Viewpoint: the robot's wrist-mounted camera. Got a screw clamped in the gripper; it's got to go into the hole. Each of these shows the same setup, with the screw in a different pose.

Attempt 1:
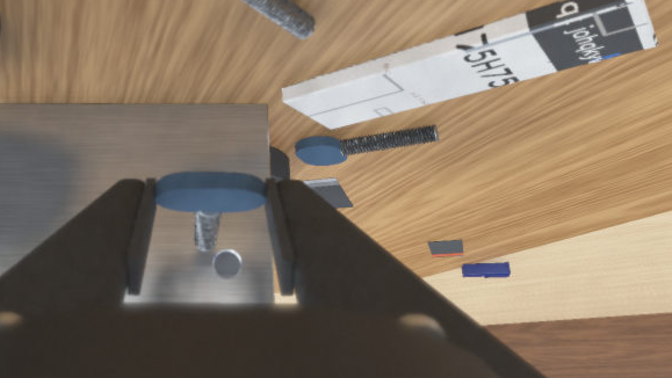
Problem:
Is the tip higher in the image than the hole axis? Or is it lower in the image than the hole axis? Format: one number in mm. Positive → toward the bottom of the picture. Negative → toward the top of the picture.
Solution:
-4.4

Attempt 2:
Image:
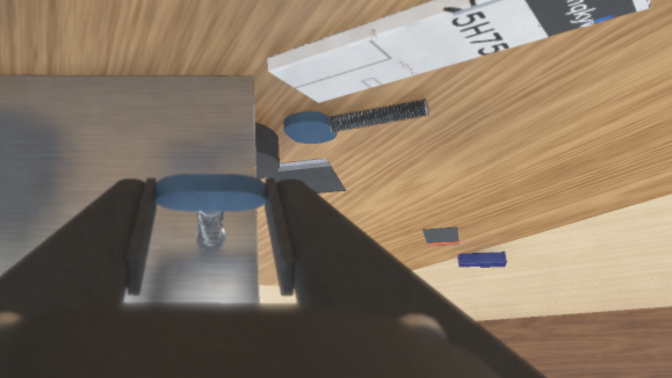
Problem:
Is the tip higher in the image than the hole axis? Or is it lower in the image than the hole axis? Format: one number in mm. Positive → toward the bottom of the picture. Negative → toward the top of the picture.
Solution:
0.0
